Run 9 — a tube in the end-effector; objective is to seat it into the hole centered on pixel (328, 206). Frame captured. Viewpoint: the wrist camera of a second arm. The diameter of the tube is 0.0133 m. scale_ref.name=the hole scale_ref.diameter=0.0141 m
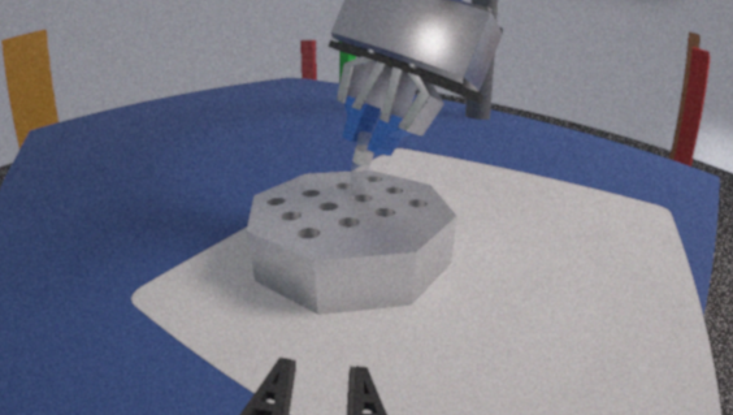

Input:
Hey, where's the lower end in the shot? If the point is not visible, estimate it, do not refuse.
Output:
(356, 185)
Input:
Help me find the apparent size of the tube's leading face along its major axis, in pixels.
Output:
16
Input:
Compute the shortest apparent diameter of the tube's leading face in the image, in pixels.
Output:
8
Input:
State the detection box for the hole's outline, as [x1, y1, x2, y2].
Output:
[318, 202, 338, 210]
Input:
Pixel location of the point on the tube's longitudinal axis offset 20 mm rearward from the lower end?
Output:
(362, 162)
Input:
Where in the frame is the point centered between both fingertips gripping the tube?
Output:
(366, 146)
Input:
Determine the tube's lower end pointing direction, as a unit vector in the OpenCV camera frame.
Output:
[-0.20, 0.82, 0.54]
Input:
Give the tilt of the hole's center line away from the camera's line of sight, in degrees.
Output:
65.4
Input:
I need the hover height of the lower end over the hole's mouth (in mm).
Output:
3.7
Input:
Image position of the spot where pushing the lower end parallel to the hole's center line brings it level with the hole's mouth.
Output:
(356, 190)
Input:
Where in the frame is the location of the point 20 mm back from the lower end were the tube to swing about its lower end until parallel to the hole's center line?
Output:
(356, 160)
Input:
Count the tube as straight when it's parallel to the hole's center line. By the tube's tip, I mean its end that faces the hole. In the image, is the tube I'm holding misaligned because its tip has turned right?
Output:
No
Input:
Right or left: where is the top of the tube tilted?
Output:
right
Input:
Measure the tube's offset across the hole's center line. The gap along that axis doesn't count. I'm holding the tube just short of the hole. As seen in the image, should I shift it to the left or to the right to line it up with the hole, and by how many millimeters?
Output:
To the left, 20.6 mm
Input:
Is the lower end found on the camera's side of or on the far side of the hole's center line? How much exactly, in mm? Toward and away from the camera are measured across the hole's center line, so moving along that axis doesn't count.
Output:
28.0 mm to the far side
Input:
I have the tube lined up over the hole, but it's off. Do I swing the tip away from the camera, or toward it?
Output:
Toward the camera.
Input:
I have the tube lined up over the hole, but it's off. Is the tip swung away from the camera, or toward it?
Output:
Away from the camera.
